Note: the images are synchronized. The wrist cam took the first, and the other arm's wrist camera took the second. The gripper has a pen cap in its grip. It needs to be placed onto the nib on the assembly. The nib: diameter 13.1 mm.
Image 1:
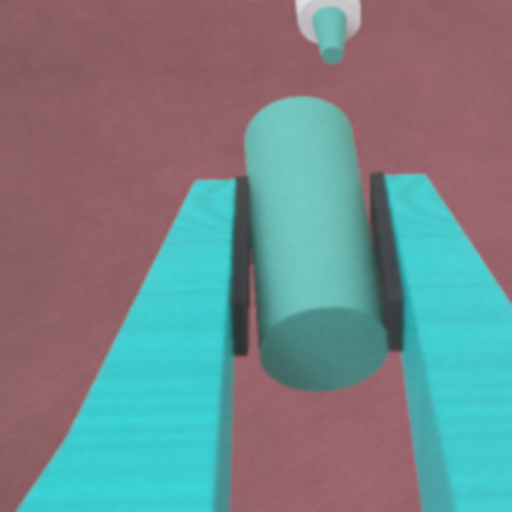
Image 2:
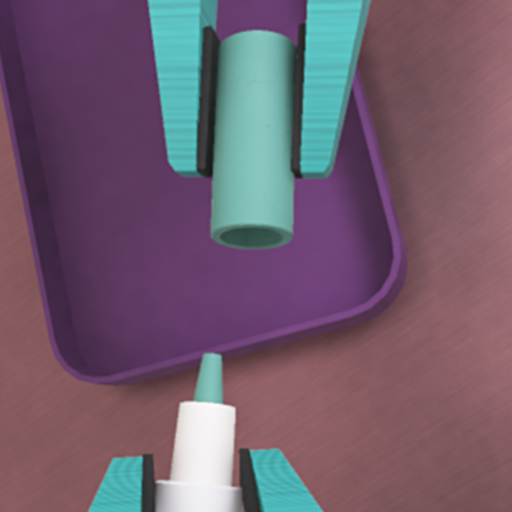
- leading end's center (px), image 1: x=298, y=137
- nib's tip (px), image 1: x=332, y=55
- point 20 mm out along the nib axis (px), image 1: x=338, y=128
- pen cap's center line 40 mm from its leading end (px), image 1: x=322, y=333
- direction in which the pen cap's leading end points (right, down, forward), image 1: [-0.07, -0.59, 0.80]
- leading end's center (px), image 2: x=251, y=237
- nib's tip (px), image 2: x=212, y=355
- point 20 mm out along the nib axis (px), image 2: x=220, y=265
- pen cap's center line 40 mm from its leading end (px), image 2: x=256, y=64
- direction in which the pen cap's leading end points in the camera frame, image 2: [-0.04, 0.99, -0.17]
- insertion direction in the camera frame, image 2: [-0.09, 0.98, -0.16]
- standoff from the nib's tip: 25 mm
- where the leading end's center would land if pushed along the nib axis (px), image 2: x=241, y=354
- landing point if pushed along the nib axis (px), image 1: x=294, y=43
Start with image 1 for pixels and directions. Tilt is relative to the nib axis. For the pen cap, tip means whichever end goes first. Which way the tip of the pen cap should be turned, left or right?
It should be turned to the right.
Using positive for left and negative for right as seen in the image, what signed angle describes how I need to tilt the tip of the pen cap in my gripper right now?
-3°
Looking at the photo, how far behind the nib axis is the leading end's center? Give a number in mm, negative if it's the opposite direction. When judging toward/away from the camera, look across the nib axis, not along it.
-3
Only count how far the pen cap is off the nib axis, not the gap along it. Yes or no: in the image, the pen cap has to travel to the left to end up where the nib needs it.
No
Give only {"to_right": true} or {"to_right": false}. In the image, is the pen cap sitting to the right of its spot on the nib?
{"to_right": false}
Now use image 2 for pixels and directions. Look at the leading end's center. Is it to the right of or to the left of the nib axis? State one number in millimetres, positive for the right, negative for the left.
6
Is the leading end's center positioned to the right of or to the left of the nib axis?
right
